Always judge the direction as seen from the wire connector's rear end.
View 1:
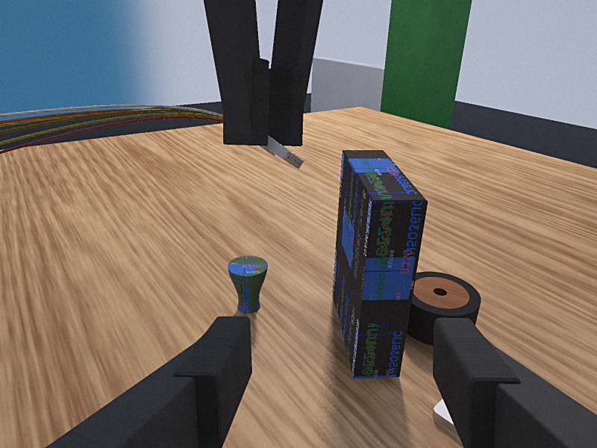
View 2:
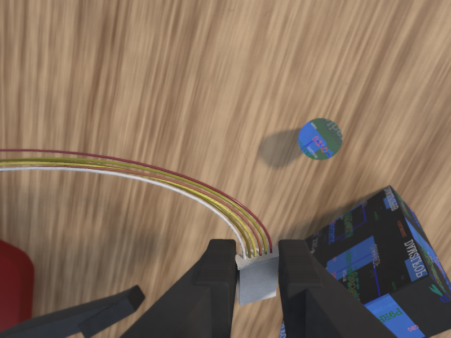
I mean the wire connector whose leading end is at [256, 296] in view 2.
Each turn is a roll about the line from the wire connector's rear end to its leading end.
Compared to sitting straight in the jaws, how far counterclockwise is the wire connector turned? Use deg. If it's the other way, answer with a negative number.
19
